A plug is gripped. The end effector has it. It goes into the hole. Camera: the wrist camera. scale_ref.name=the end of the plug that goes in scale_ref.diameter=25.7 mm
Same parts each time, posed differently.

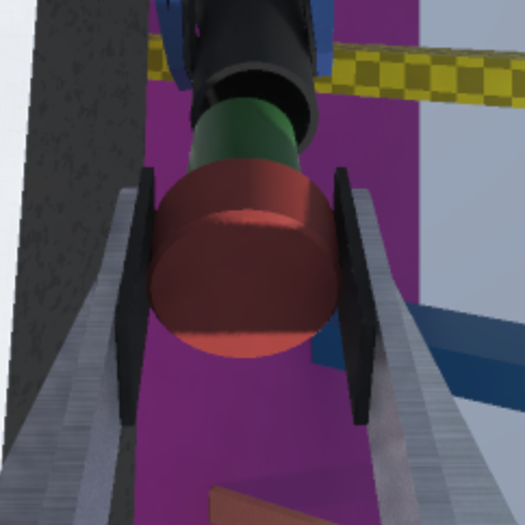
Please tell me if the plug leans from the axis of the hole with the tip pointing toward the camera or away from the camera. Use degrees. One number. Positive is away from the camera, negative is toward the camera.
-2.6
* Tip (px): (243, 139)

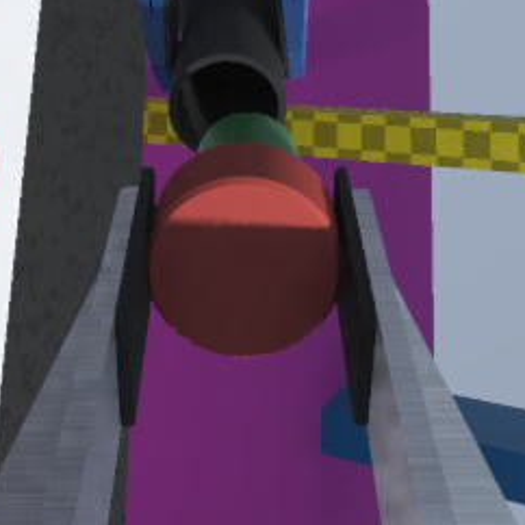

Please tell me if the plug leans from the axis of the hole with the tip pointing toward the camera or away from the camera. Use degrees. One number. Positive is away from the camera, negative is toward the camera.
5.0
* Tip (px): (247, 159)

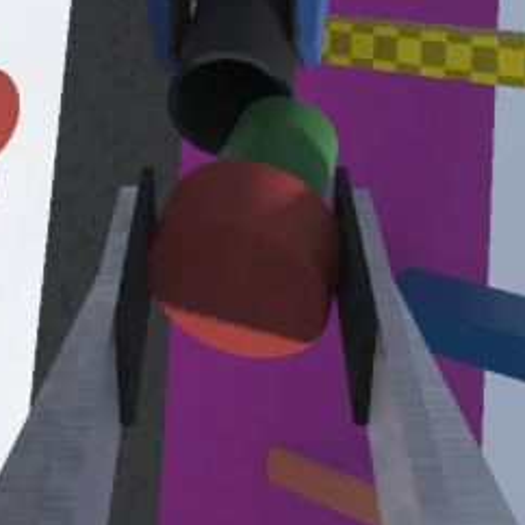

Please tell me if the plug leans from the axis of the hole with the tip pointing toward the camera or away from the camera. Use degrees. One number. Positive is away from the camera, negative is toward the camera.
-4.8
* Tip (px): (287, 138)

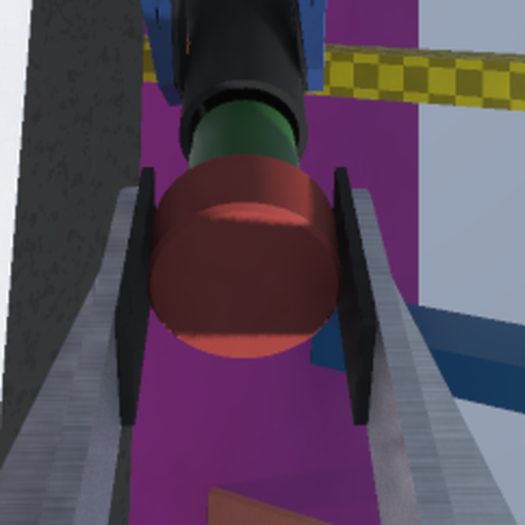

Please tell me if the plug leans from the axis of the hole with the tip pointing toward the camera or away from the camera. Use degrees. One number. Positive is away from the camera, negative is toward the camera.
0.0
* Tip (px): (243, 143)

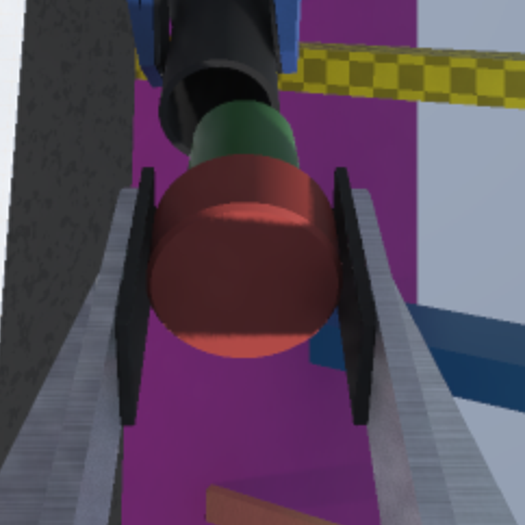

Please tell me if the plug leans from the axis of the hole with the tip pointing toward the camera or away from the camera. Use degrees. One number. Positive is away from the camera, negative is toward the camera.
0.0
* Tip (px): (243, 143)

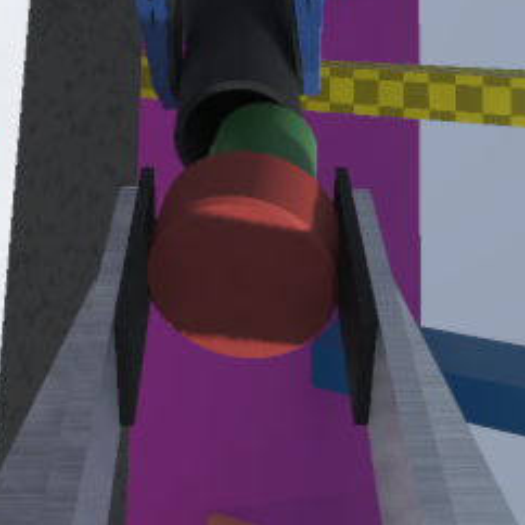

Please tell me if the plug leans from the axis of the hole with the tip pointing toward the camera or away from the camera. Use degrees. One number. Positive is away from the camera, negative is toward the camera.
1.1
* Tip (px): (266, 147)

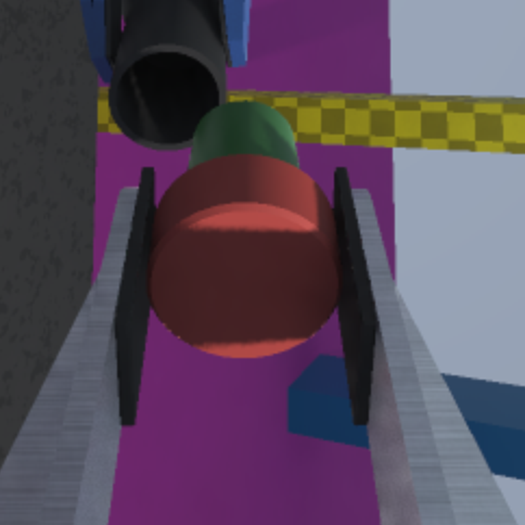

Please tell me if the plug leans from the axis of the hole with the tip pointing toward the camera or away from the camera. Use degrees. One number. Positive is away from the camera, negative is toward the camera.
-4.1
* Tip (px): (243, 143)

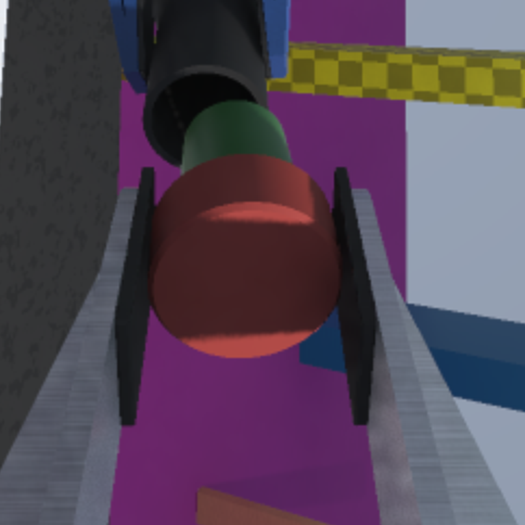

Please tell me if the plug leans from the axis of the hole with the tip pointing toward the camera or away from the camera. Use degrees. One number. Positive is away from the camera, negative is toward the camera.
0.2
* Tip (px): (234, 144)
